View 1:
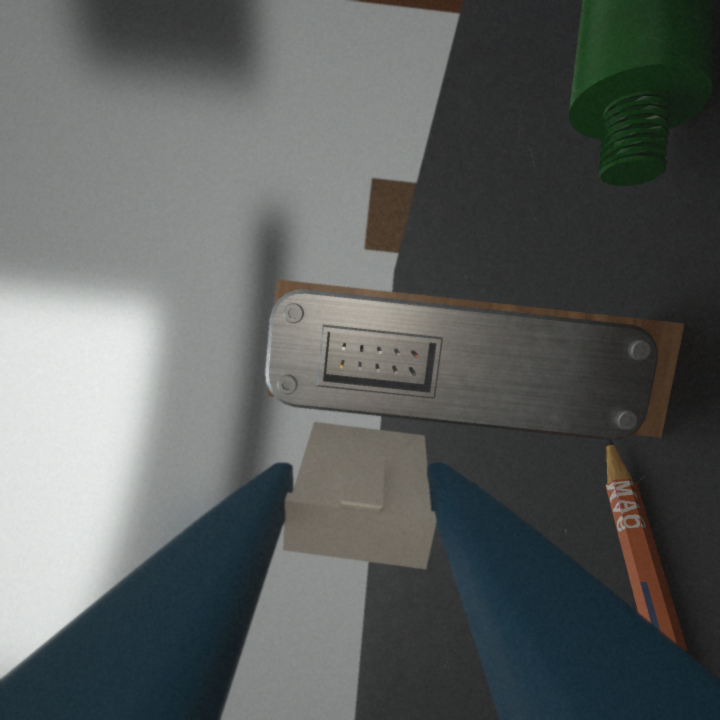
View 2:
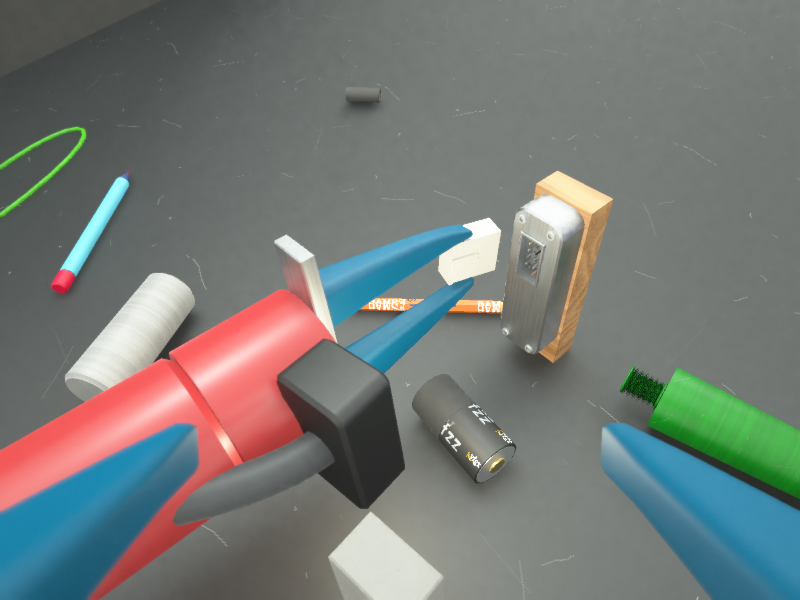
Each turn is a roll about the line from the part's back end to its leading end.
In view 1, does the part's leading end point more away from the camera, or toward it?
Away

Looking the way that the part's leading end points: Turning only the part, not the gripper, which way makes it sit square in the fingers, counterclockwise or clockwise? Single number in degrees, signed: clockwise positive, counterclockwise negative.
-6
